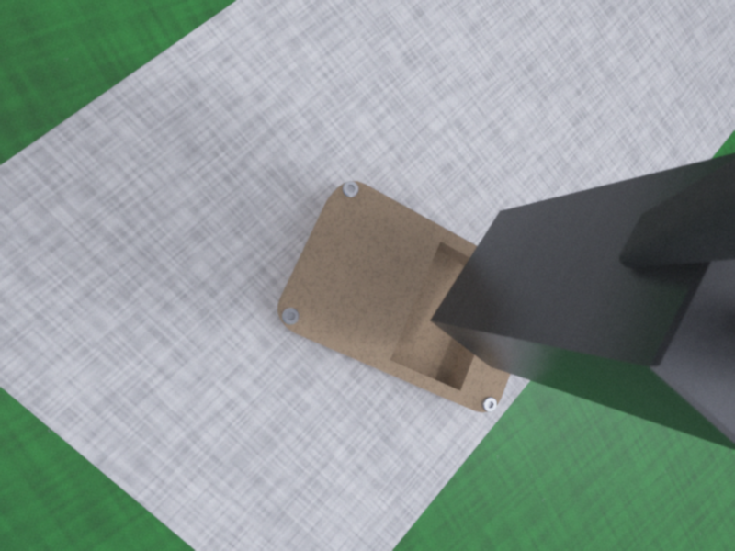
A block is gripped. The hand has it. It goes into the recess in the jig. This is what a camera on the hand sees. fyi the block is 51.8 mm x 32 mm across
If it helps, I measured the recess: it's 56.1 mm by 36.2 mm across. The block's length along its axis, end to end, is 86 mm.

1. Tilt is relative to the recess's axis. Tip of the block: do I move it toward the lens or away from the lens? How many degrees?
Away from the lens, 2°
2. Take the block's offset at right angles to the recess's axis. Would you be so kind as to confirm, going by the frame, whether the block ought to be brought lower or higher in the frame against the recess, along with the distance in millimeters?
Lower, 13 mm
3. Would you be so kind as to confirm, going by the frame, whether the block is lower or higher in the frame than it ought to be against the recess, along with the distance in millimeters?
Higher, 13 mm
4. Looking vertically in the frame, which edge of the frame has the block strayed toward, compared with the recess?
The top edge
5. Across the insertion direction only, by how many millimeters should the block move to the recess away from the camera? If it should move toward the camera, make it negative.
-5 mm
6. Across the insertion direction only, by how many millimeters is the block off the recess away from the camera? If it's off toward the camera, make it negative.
+5 mm
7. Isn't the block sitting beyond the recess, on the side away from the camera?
Yes
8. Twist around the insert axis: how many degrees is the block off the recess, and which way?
11°, clockwise
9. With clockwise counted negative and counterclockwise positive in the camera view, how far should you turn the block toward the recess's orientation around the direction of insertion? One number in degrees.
+11°
